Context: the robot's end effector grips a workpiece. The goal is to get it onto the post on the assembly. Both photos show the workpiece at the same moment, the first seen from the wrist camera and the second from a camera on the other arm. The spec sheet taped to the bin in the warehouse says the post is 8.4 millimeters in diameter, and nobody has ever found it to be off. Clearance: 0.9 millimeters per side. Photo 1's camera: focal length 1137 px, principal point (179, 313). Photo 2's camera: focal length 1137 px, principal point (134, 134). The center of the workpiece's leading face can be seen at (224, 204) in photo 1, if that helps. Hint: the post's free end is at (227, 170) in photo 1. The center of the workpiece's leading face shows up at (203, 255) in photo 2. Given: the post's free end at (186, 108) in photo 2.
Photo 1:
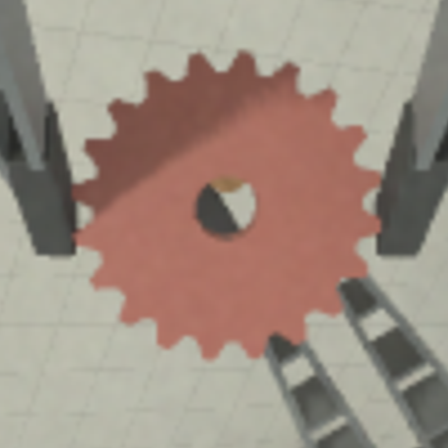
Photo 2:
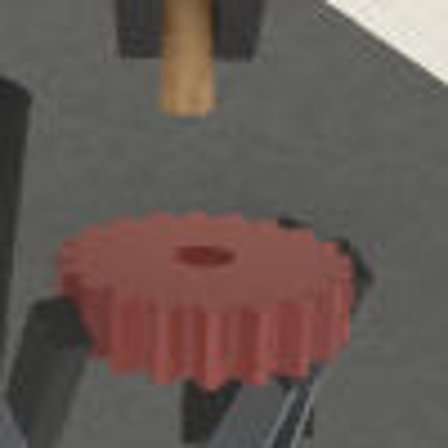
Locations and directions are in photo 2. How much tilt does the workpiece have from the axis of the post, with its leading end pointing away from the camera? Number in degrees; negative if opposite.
0
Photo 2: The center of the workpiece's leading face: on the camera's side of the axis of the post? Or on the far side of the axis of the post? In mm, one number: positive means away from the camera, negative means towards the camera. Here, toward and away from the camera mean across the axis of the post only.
-3.7
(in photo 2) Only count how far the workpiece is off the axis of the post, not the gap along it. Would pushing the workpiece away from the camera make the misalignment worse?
No
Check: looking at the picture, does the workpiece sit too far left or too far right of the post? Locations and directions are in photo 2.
Too far right
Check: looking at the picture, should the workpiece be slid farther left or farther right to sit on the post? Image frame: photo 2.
Farther left
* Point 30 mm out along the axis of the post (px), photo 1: (230, 176)
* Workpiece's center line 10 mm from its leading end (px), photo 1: (226, 208)
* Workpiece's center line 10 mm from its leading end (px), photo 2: (201, 311)
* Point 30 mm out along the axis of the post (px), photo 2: (183, 279)
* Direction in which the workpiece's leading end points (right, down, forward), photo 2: [0.02, -0.97, -0.24]
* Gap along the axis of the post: 24.3 mm
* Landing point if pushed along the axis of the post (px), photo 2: (206, 114)
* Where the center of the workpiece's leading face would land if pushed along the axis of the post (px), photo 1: (223, 196)
